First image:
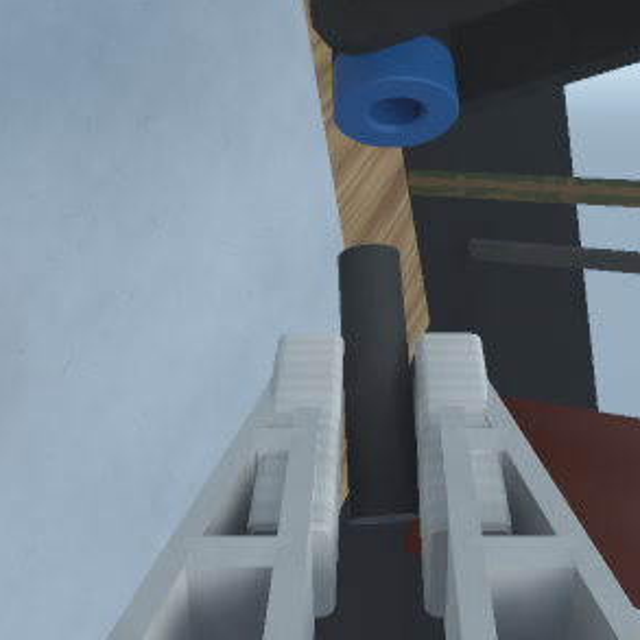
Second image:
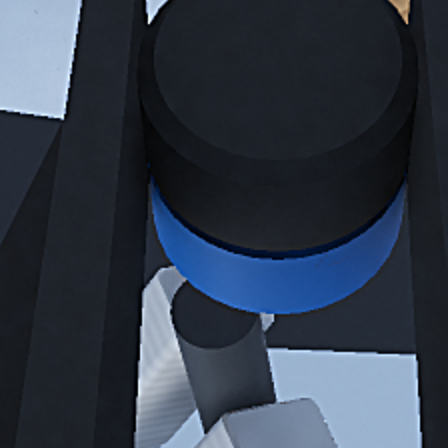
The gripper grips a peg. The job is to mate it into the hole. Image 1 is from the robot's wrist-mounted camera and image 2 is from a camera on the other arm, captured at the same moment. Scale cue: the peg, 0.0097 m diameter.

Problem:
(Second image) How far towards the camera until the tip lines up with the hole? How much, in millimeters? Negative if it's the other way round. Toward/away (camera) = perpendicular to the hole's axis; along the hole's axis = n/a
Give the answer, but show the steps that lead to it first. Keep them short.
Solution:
The second image: tip at [214, 308], hole at [277, 204]
The first image: tip at [368, 255], hole at [396, 115]
Let g be the gap along the axis, d the offset away from the second image's camera, and s the offset to the right in the second image
s ≈ -6.8 mm
In the second image it looks 11.4 mm out along the axis: 0.51 g - 0.86 d - 0.04 s = 11.4
In the first image it looks 21.3 mm out along the axis: 0.84 g + 0.17 d + 0.52 s = 21.3
Solving: g = 28.7 mm, d = 4.1 mm
=> 4.1
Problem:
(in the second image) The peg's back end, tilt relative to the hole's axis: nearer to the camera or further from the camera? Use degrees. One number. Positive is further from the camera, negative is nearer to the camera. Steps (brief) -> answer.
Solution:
Tip at [214, 308]
20 mm back along its center line: [232, 383]
If it were straight, that would be at [219, 385]
The difference has a component of 0.6 px further from the camera
At about 7.74 px/mm, that's 0.6 / 7.74 = 0.1 mm
Its back end leans asin(0.1 / 20) = 0° that way
=> 0
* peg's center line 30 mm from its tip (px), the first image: [383, 476]
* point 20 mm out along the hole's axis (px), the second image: [277, 302]
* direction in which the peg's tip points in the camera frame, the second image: [-0.08, -0.57, -0.82]
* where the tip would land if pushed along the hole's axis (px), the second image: [204, 170]
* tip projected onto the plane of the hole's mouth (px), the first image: [362, 102]
